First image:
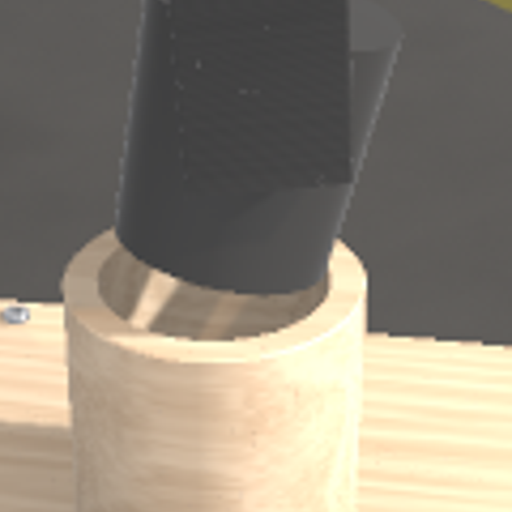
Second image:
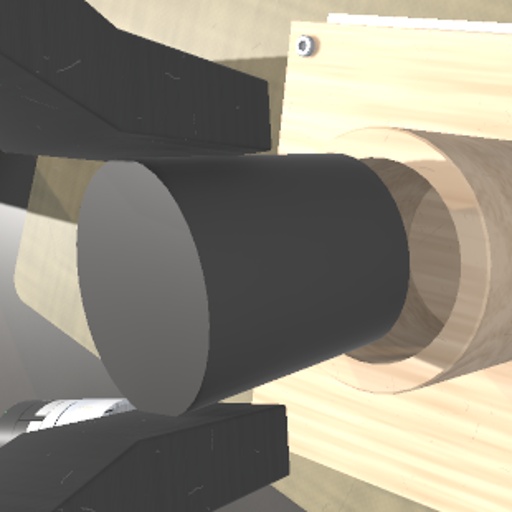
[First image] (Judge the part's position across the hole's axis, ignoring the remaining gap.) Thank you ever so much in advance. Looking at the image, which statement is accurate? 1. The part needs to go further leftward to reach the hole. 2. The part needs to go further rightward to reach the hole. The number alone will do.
1
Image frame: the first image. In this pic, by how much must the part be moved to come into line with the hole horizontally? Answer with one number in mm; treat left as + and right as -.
+1.0 mm
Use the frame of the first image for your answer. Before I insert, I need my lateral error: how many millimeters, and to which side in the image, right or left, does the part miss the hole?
1.0 mm, right
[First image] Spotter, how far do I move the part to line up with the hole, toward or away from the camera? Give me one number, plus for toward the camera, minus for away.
-2.0 mm
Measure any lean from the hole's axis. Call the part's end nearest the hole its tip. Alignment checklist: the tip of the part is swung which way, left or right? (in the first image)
left
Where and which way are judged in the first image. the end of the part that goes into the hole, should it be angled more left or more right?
right
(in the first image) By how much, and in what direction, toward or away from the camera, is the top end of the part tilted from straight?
6° away from the camera
